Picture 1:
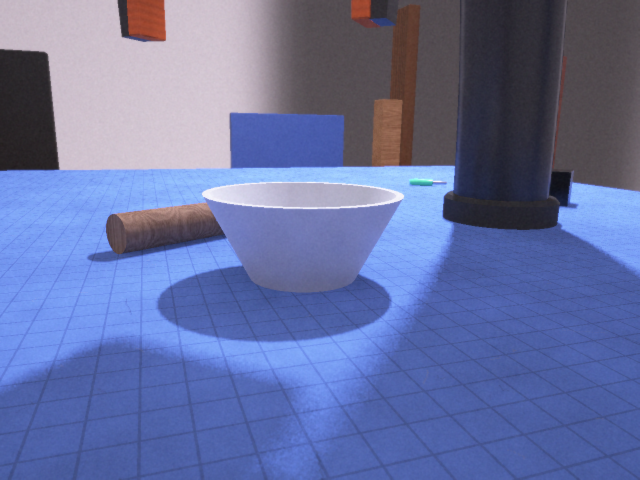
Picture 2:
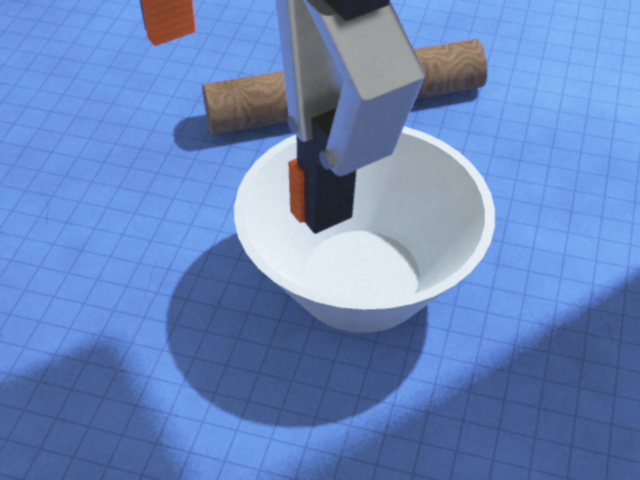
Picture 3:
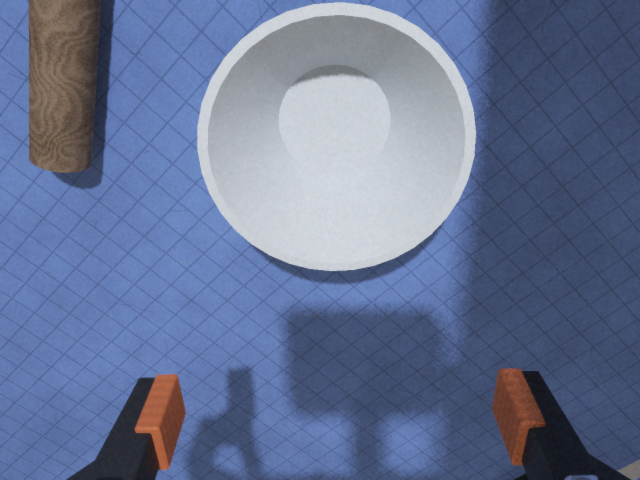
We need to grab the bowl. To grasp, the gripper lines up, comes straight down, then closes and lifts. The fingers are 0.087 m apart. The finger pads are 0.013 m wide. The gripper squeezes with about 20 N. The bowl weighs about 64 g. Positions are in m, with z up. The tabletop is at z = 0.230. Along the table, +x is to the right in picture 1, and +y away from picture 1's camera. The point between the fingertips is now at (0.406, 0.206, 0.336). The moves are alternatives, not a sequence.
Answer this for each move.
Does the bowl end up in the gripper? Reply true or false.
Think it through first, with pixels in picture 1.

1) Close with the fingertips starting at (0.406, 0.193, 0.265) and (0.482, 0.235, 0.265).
Open fingertips: (244, 228) and (424, 212)
Their height above the table: 0.035 m
Way in: clear.
The fingers overlap it by 0.007 m from their tips.
They meet a corner or a slope.
That's too steep for friction to hold.
Answer: false

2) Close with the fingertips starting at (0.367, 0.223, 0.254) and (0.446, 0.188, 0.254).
Open fingertips: (164, 237) and (350, 261)
Their height above the table: 0.024 m
Way in: clear.
The fingers overlap it by 0.017 m from their tips.
They meet a corner or a slope.
That's too steep for friction to hold.
Answer: false
